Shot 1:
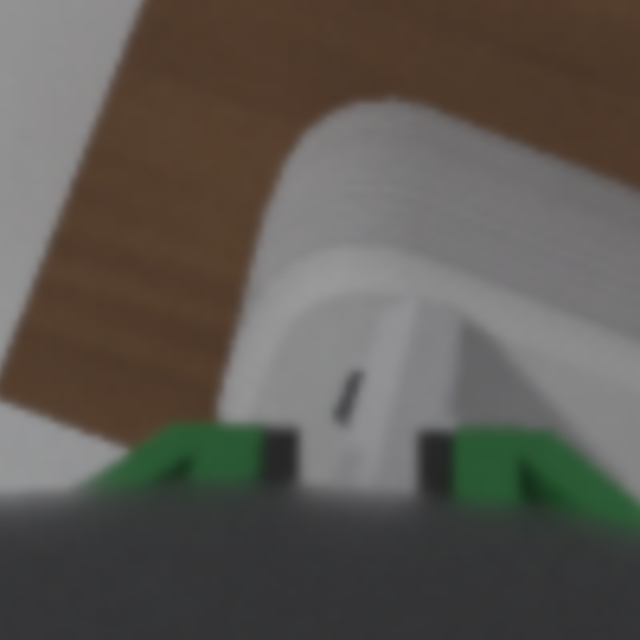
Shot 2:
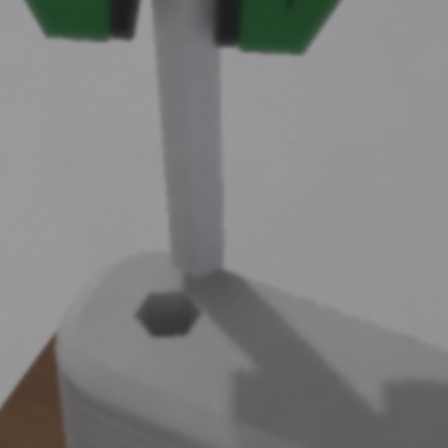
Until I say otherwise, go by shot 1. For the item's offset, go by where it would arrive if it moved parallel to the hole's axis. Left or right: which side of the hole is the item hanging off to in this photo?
right
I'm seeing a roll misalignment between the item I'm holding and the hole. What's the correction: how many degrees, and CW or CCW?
22° CW
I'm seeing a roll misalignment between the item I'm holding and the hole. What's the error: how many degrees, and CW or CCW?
22° CCW
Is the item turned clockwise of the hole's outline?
No.
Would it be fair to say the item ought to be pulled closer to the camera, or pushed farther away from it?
pushed
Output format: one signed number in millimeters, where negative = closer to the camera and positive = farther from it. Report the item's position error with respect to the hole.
-5.8
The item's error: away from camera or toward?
Toward the camera.
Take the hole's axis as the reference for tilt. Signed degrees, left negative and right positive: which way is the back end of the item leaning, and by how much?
-3°
